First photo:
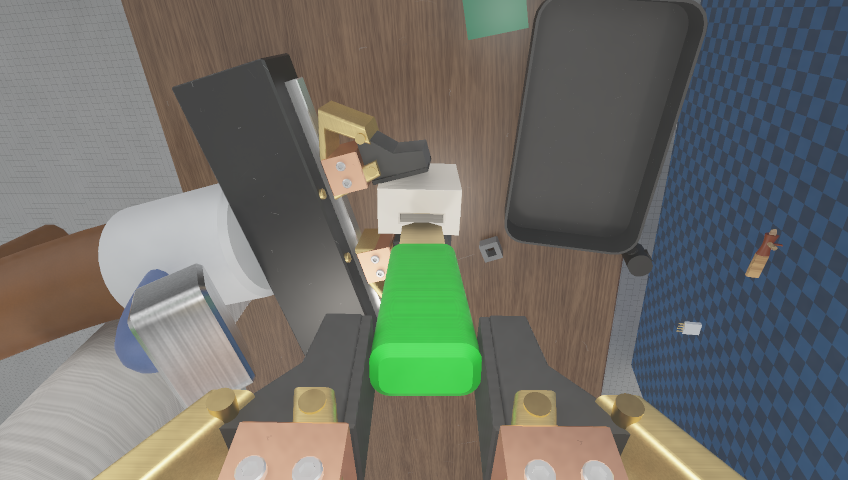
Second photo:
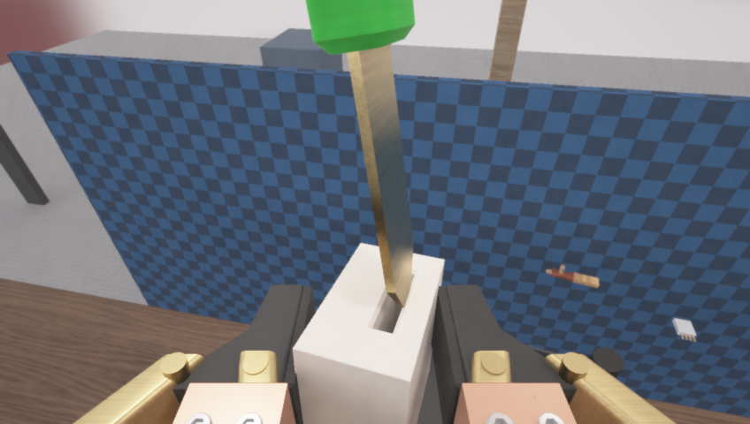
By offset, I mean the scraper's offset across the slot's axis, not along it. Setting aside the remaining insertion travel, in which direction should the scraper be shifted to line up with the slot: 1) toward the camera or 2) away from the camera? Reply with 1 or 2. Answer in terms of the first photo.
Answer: 1
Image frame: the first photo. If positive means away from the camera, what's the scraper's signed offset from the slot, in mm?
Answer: +2.2 mm
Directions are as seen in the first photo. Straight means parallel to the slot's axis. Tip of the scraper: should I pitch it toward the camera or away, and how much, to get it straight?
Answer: Toward, 10°
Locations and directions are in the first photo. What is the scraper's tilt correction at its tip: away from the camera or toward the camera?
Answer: The tip needs 10° toward the camera.
